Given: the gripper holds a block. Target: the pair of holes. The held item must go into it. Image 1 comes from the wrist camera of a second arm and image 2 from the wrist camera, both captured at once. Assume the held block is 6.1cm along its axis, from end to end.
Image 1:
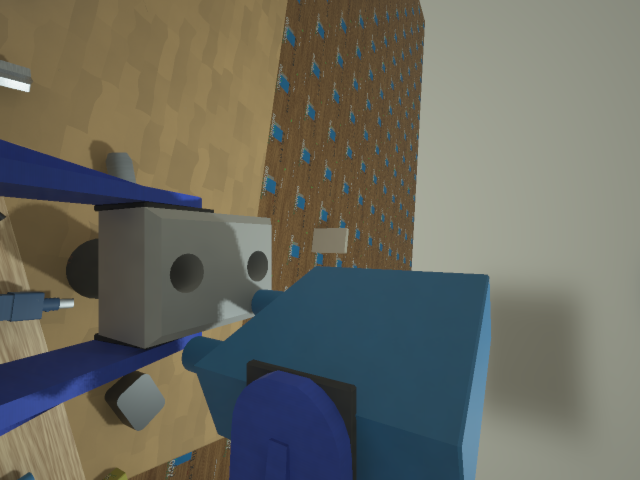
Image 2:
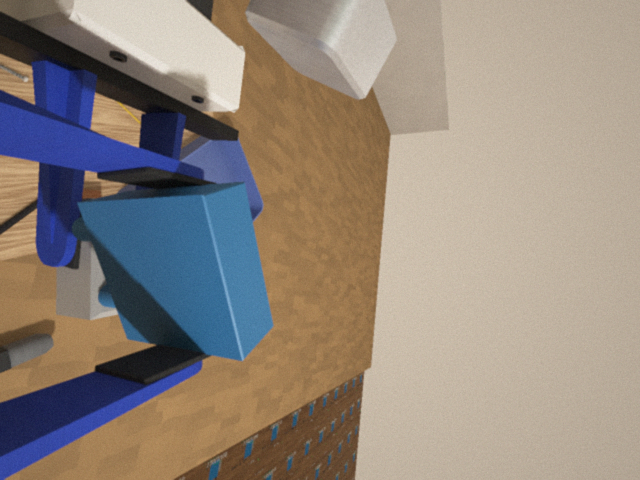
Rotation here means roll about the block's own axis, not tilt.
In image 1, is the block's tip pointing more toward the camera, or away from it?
Away

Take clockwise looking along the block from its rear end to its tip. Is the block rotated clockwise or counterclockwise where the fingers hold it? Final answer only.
Counterclockwise

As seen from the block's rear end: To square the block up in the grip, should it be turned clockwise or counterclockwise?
Clockwise
